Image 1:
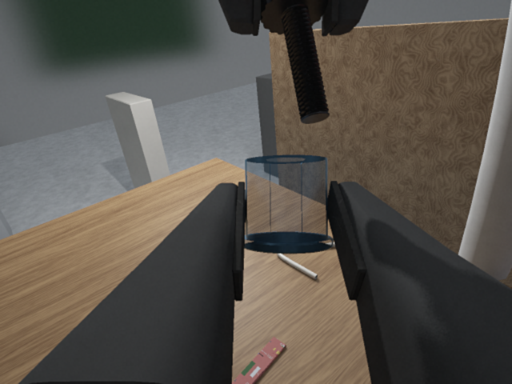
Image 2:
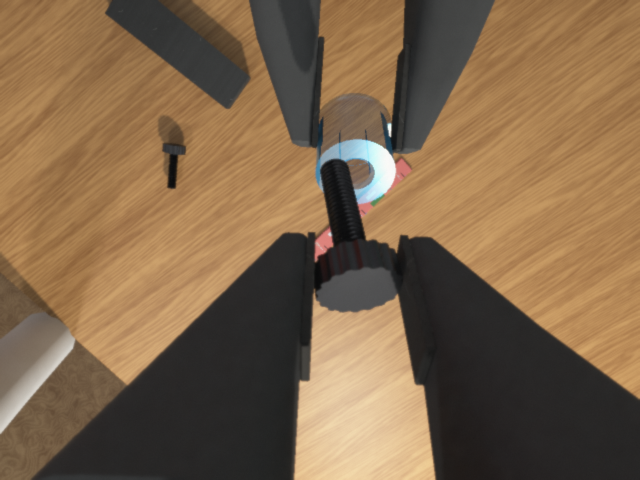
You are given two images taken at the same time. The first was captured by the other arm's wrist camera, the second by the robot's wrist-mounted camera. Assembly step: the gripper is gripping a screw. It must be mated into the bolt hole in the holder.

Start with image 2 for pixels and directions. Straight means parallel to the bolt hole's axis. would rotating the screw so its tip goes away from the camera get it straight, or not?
yes
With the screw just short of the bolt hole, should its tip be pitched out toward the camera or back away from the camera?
Back away from the camera
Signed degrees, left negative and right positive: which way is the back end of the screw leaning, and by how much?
+8°
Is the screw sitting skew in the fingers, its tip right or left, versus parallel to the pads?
left
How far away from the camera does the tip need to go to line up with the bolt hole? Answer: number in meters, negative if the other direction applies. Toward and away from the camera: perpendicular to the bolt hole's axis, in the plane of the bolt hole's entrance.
0.0096
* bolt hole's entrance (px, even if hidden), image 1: [285, 159]
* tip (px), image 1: [315, 118]
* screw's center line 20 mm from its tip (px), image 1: [301, 49]
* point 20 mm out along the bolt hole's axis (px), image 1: [285, 91]
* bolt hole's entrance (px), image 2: [355, 174]
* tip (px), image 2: [334, 168]
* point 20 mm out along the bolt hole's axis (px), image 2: [358, 219]
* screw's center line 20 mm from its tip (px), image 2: [346, 226]
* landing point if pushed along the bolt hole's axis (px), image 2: [334, 148]
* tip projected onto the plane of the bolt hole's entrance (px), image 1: [315, 156]
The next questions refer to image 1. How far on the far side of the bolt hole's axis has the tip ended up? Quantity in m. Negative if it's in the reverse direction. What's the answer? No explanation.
-0.0076
